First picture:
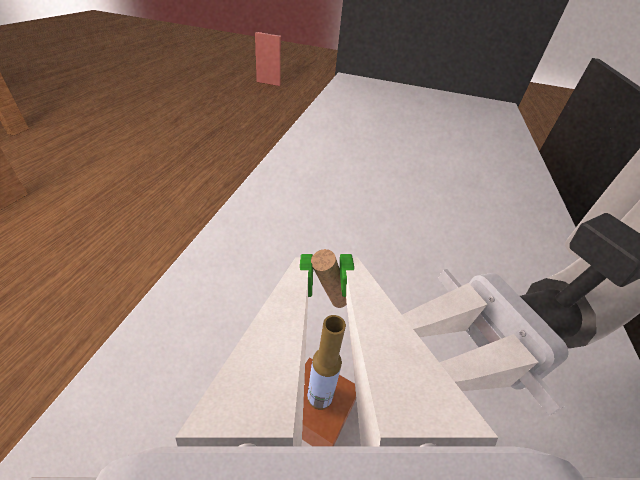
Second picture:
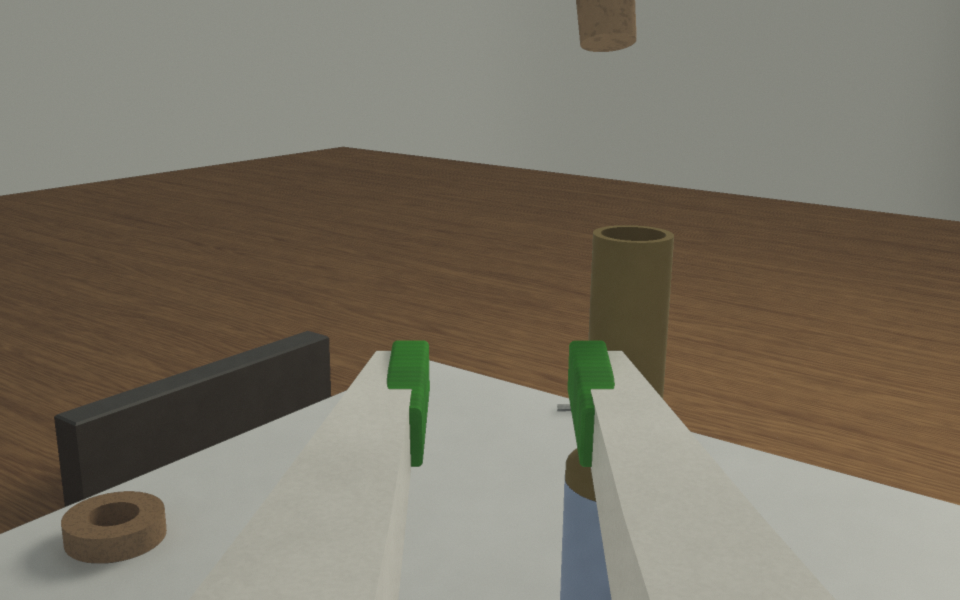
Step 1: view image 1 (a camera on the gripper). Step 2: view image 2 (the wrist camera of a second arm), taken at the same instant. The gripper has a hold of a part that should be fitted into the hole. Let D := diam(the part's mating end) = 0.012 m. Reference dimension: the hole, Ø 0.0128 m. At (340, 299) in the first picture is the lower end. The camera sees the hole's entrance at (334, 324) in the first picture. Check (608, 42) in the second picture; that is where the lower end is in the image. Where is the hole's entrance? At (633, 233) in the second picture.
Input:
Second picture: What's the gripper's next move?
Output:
Swing the part's top 7 degrees right and 21 degrees toward the camera, pivoting on its lower end. Shift the part 7 mm right and 3 mm toward the camera. Then slide it straight in.
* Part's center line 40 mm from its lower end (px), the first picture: (325, 265)
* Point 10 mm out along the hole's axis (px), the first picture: (336, 315)
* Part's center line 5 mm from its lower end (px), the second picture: (606, 17)
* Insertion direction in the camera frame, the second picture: [-0.01, 0.96, 0.28]
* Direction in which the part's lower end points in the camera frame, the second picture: [0.06, 0.99, -0.08]
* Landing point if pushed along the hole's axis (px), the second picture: (599, 229)
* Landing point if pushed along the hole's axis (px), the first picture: (333, 333)

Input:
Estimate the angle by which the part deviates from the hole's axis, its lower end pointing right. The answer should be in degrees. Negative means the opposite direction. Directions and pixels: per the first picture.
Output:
16
